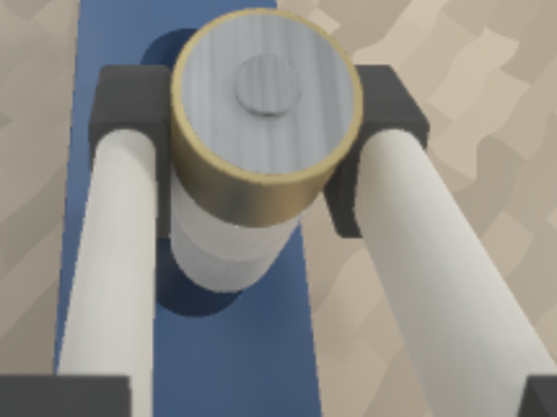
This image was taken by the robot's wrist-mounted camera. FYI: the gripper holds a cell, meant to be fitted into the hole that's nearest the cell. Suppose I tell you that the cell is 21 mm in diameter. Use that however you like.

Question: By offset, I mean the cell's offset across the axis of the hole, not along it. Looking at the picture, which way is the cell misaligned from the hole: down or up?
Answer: Up
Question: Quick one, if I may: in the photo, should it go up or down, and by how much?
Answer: Down, 2.1 mm
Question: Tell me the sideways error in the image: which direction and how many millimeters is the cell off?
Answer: Right, 5.5 mm
